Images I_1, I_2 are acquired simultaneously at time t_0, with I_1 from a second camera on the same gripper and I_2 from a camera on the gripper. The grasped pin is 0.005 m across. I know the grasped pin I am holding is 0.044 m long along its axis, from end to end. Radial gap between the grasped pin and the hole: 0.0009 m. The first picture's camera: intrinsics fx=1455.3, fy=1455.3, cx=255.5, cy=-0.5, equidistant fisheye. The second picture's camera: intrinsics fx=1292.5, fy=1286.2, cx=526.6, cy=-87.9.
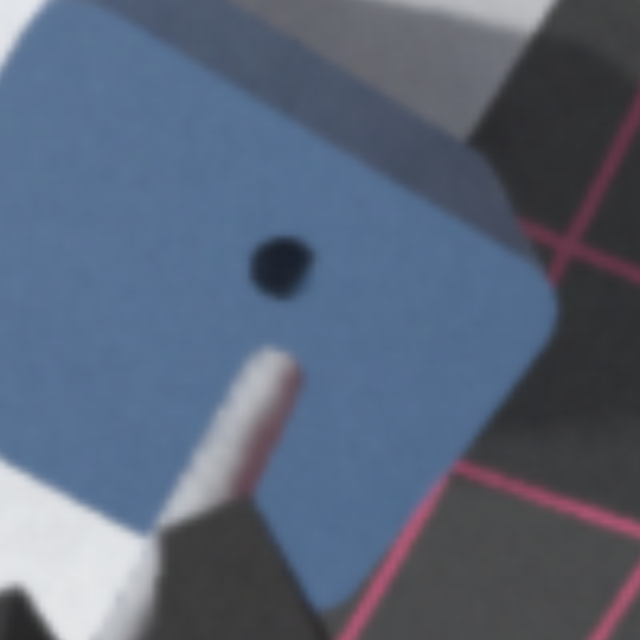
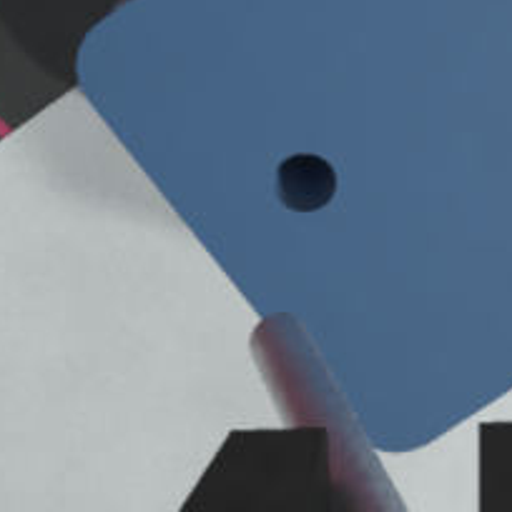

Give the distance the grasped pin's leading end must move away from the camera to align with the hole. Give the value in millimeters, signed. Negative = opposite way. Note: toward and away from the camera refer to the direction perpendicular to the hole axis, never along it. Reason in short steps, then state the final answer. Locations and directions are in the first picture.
The first picture: tip at (275, 373), hole at (283, 268)
The second picture: tip at (276, 337), hole at (305, 182)
Let g be the gap along the axis, d the offset away from the first picture's camera, and s the offset to the right in the first picture
s ≈ -1.0 mm
In the first picture it looks 8.2 mm out along the axis: 0.37 g + 0.93 d + 0.01 s = 8.2
In the second picture it looks 13.1 mm out along the axis: 0.38 g - 0.91 d - 0.13 s = 13.1
Solving: g = 28.3 mm, d = -2.4 mm
Answer: 2.4
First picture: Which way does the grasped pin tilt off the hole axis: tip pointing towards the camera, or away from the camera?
Towards
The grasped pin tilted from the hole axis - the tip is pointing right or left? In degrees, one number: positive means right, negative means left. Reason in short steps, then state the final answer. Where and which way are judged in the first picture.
Tip at (275, 373)
20 mm back along its center line: (192, 536)
If it were straight, that would be at (279, 506)
The difference has a component of 88.6 px left
At about 15.28 px/mm, that's 88.6 / 15.28 = 5.8 mm
Its tail end leans asin(5.8 / 20) = 17° that way, so its tip points right
Answer: 17
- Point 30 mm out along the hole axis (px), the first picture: (290, 411)
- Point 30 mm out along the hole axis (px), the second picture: (273, 319)
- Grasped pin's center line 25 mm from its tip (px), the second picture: (358, 499)
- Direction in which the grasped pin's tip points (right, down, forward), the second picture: [-0.40, -0.14, 0.91]
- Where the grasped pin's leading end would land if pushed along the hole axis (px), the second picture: (305, 206)
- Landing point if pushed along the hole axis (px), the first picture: (272, 245)
